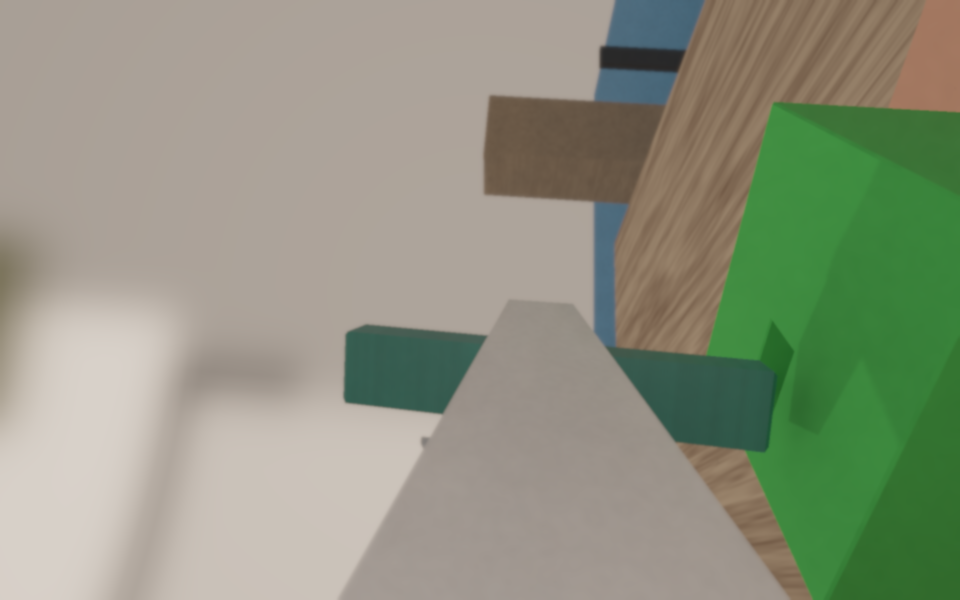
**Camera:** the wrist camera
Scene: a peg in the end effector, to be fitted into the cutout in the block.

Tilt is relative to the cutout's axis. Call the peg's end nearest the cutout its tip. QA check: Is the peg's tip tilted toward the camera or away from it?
The tip is tilted 8° toward the camera.

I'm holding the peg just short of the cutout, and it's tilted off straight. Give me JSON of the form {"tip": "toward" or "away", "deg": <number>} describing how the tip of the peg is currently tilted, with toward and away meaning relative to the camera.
{"tip": "toward", "deg": 8}

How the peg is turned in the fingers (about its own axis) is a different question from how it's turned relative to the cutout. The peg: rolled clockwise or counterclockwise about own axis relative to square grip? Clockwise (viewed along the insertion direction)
counterclockwise

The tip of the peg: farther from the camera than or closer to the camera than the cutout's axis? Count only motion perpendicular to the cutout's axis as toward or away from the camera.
closer

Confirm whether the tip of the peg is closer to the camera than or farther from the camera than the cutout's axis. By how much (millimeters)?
closer, 8.4 mm

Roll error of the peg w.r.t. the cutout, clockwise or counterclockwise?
counterclockwise

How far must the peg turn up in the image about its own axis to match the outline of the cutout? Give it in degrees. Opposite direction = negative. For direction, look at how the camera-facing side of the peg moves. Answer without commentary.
-21

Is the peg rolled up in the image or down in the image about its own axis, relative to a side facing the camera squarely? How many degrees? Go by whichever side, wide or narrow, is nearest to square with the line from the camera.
down, 14 deg

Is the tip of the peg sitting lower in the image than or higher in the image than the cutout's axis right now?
lower

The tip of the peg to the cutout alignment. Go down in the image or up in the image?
up

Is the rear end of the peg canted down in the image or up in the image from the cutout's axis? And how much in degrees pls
up, 1 deg
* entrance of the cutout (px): (769, 370)
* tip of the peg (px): (766, 405)
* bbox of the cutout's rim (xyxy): [749, 319, 793, 421]
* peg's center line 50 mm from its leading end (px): (420, 369)
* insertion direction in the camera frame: [1.00, 0.07, -0.04]
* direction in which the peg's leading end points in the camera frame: [0.98, 0.08, -0.18]

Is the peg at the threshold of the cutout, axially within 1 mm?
no
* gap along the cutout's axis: 4.0 mm
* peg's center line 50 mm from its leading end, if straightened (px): (410, 378)
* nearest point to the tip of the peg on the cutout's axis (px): (743, 368)
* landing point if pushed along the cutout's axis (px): (795, 407)
